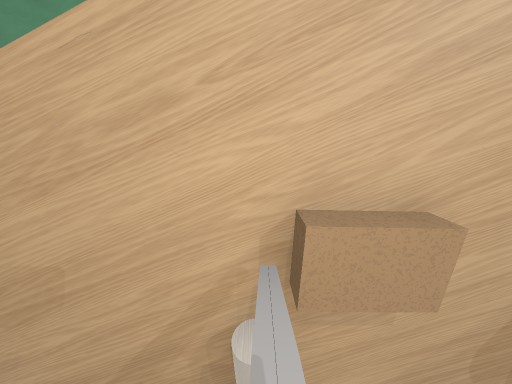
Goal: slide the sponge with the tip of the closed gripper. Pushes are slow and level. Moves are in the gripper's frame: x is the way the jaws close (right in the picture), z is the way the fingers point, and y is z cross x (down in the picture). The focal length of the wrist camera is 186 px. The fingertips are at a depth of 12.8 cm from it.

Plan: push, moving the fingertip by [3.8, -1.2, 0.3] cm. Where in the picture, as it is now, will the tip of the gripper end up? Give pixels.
[325, 251]

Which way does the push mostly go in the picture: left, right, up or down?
right

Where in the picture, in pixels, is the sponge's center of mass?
[365, 259]

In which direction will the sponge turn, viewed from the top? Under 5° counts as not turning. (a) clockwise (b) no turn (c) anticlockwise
a
